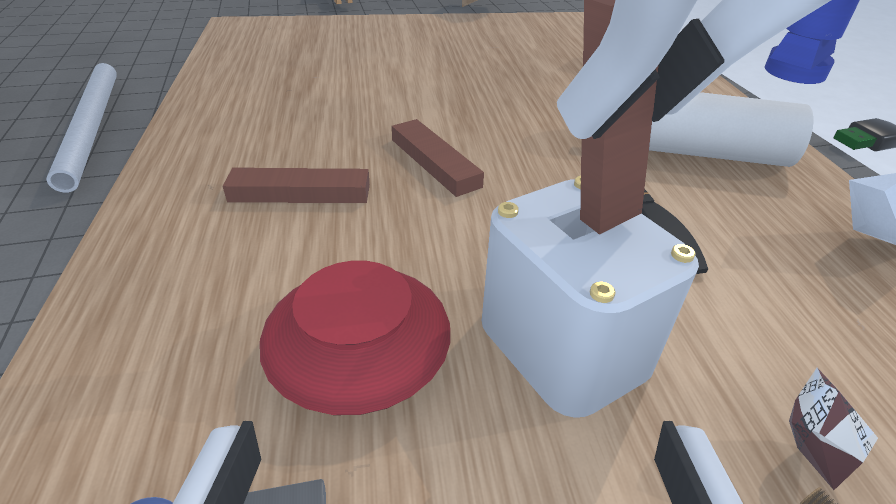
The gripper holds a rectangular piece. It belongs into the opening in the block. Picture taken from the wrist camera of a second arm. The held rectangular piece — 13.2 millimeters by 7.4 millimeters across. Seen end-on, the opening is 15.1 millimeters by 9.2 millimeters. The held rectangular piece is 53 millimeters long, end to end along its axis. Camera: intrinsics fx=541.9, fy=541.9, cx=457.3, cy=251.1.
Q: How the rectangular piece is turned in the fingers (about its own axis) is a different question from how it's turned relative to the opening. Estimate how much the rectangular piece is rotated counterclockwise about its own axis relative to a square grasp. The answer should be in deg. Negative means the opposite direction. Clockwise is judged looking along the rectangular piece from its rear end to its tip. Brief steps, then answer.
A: Across its tip, its midline runs from [589, 227] to [631, 206]
Square in the fingers, that would run from [590, 227] to [630, 206]
So it's rolled about 1° clockwise
Answer: -1
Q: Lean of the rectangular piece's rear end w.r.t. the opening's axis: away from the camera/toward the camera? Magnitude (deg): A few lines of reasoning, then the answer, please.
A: Tip at [610, 216]
20 mm back along its center line: [615, 147]
If it were straight, that would be at [629, 145]
The difference has a component of 3.2 px toward the camera
At about 2.1 px/mm, that's 3.2 / 2.1 = 1.5 mm
Its rear end leans asin(1.5 / 20) = 4° that way, so its tip points away from the camera
Answer: 4 deg toward
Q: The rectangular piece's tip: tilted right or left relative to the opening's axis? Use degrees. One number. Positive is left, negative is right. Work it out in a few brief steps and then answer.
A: Tip at [610, 216]
20 mm back along its center line: [615, 147]
If it were straight, that would be at [629, 145]
The difference has a component of 13.8 px left
At about 4.57 px/mm, that's 13.8 / 4.57 = 3.0 mm
Its rear end leans asin(3.0 / 20) = 9° that way, so its tip points right
Answer: -9
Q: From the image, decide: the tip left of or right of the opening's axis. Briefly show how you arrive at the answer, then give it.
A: Tip at [610, 216], opening at [584, 218]
Gap along the axis ≈ 2.6 mm
Pushed straight in, it lands at [608, 224]
Its miss has a component of 25.1 px right
Scale that way ≈ 4.04 px/mm
Offset = 25.1 / 4.04 = 6.2 mm
Answer: right
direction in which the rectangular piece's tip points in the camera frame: [0.13, 0.74, 0.66]
